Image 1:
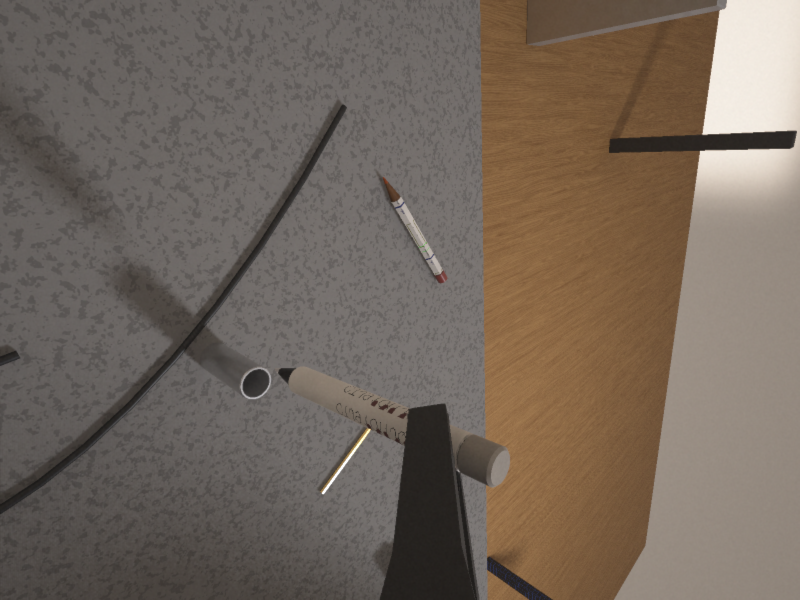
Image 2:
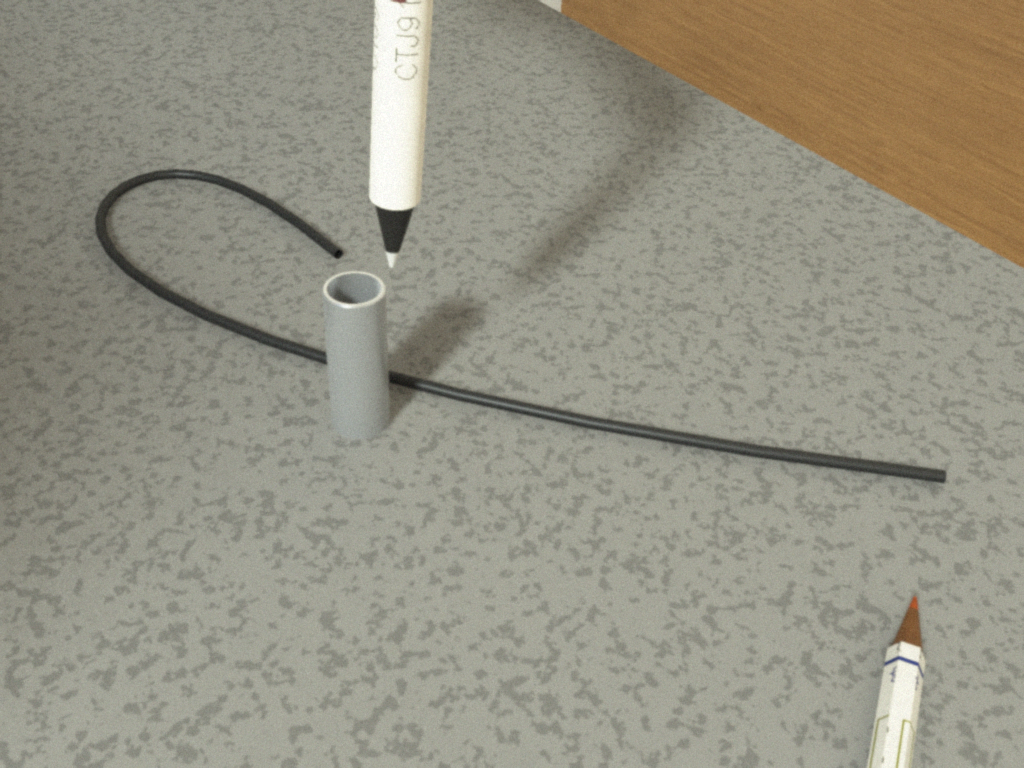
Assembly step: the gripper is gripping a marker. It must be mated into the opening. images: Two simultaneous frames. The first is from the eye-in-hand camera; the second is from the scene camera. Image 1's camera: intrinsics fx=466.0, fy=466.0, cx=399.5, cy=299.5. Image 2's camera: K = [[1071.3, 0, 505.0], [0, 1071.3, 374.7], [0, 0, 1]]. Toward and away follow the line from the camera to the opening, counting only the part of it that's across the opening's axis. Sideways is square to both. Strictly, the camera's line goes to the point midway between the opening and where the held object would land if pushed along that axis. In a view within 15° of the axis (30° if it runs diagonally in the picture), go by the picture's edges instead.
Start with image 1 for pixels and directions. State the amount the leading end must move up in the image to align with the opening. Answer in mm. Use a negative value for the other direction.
-11
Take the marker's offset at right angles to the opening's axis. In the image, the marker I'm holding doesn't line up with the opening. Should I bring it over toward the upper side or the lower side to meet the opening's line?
lower
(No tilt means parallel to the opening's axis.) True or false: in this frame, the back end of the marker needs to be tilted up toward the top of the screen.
False
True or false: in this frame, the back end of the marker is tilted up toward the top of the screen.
True
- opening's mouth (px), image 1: (256, 383)
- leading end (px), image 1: (275, 369)
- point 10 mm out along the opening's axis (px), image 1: (266, 389)
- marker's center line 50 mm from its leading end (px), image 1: (341, 397)
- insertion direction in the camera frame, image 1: [-0.70, -0.19, 0.68]
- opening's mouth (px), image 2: (354, 288)
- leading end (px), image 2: (391, 266)
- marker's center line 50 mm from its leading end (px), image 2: (400, 87)
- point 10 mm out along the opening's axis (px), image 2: (352, 256)
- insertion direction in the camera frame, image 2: [-0.05, 0.78, 0.63]
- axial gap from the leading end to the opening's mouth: 9 mm
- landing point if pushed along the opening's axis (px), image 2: (392, 293)
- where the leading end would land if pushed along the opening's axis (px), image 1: (266, 364)
